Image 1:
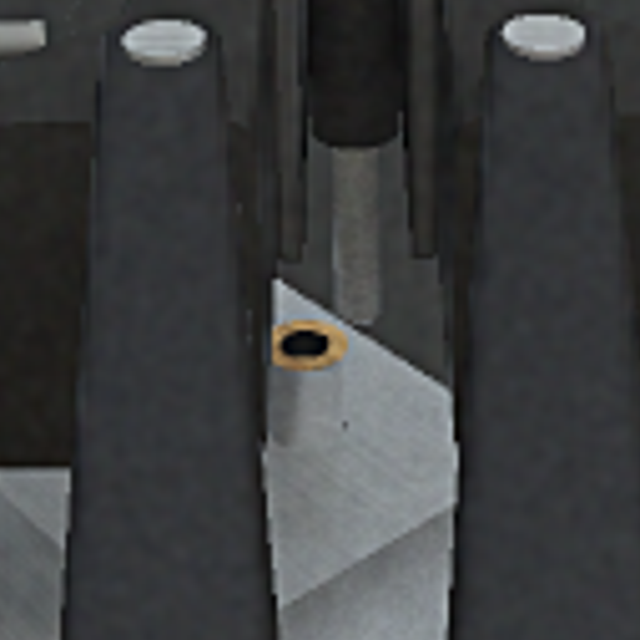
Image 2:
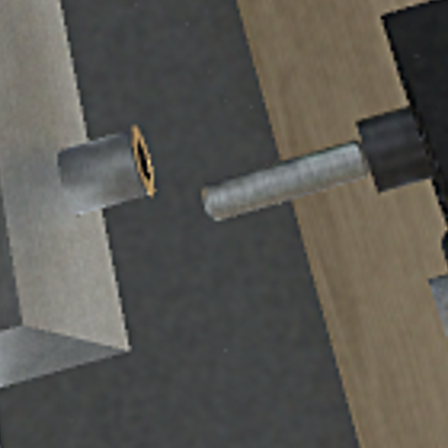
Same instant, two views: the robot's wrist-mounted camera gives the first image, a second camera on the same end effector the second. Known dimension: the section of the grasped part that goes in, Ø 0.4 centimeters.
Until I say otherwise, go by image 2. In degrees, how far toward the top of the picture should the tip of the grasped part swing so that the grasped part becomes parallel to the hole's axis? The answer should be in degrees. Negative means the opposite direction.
0
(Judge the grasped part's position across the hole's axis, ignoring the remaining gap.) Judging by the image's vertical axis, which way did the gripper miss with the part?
Down
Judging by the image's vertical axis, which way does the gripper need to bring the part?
Up
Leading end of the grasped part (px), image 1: (358, 314)
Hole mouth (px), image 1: (304, 344)
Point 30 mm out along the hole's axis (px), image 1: (296, 37)
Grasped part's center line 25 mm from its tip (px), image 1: (353, 51)
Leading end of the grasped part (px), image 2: (205, 203)
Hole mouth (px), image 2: (143, 160)
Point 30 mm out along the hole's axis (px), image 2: (407, 83)
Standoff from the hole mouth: 5 mm
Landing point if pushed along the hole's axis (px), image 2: (157, 217)
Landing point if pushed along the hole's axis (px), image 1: (358, 368)
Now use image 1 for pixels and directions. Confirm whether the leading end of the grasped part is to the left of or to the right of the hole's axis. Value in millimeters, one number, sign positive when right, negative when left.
5
